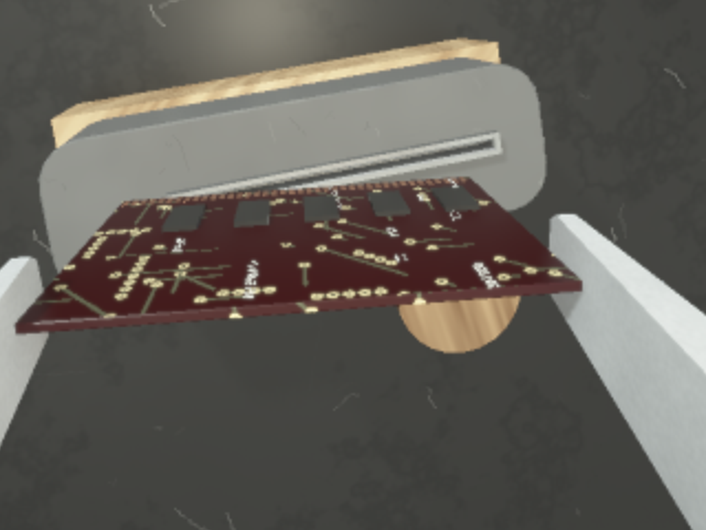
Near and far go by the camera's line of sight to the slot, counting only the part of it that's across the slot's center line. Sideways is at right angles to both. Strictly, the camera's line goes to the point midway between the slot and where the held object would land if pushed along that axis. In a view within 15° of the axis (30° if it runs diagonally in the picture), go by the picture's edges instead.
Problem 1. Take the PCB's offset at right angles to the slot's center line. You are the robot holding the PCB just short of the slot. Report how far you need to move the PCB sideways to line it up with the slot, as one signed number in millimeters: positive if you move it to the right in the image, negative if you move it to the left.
+10.7 mm

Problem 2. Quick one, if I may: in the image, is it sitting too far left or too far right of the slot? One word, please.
left

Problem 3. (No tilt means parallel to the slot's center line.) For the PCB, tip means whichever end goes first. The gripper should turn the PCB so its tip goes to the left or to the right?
So the tip goes to the left.

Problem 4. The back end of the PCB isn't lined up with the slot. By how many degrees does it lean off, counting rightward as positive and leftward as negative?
-5°

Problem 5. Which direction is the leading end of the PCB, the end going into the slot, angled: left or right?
right

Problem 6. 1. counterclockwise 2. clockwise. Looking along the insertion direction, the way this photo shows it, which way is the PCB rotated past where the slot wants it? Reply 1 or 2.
2
